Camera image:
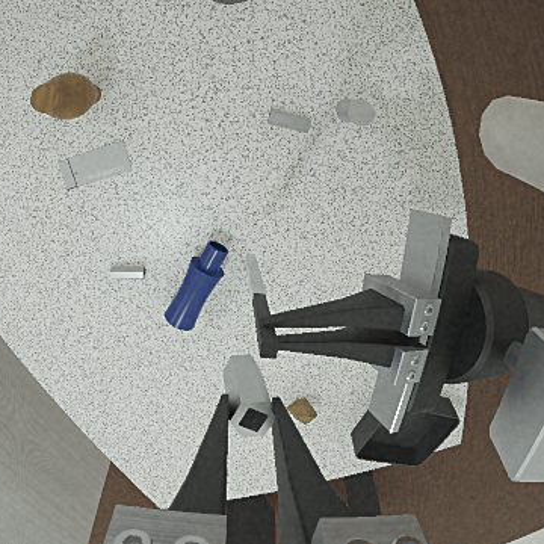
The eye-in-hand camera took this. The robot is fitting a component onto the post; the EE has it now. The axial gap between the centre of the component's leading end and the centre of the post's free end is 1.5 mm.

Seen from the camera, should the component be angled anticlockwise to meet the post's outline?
Yes
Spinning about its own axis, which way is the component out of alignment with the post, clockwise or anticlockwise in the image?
It's out clockwise.
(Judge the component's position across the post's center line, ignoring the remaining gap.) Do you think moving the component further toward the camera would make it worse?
No
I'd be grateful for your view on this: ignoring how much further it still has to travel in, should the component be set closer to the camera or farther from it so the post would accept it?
closer
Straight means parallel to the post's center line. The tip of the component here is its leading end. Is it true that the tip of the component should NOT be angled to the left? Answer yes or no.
yes
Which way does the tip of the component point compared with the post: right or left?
Left
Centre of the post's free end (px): [269, 350]
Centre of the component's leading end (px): [241, 369]
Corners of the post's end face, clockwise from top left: [261, 341], [278, 343], [276, 359], [259, 357]
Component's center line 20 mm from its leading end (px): [248, 397]
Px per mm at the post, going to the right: 2.8
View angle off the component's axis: 28°
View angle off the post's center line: 26°
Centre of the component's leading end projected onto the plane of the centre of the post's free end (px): [241, 367]
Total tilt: 6°
